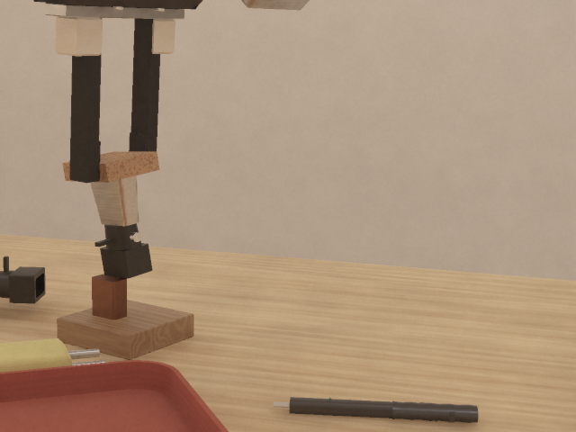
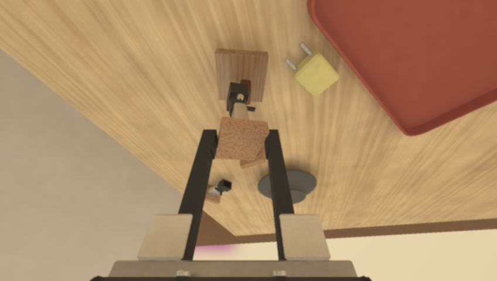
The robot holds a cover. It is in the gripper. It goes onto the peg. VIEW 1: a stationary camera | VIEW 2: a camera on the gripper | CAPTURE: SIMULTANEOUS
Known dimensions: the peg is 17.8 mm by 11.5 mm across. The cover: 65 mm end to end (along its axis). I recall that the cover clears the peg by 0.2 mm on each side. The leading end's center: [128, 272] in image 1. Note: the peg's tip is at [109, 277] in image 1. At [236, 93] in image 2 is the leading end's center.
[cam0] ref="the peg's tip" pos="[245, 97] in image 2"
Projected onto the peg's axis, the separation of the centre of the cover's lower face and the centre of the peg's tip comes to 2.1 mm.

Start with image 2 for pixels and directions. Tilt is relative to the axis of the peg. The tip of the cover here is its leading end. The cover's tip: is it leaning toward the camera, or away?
toward

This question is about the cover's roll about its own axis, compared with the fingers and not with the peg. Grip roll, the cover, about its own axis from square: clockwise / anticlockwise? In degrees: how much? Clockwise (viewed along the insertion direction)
clockwise, 14.9 deg

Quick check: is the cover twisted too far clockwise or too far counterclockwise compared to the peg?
clockwise

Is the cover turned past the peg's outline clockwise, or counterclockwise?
clockwise

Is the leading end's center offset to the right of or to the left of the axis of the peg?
left

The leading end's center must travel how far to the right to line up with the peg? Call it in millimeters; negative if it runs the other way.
9

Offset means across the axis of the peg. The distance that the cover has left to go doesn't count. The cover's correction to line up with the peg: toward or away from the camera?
Away

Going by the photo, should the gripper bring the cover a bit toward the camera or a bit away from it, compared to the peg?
A bit away from the camera, 6 mm.

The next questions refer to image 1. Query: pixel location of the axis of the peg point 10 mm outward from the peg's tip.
[109, 260]

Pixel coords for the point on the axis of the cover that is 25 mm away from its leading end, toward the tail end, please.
[121, 228]

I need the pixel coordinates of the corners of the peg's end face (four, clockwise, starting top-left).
[89, 277], [104, 273], [128, 278], [113, 282]

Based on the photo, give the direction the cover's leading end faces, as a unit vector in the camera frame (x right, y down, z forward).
[0.13, 0.97, 0.19]

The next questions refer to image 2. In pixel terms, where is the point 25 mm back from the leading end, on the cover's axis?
[237, 110]

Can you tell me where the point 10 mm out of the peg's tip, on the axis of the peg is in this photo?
[244, 103]

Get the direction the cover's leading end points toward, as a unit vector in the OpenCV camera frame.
[-0.08, -0.81, 0.58]

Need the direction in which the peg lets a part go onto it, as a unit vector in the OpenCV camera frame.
[0.00, -0.73, 0.68]

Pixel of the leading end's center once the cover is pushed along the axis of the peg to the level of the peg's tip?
[236, 91]

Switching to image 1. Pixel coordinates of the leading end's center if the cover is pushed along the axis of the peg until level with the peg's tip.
[128, 276]

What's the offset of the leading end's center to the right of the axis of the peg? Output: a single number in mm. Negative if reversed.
10

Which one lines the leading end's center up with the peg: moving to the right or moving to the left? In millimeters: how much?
left, 10 mm
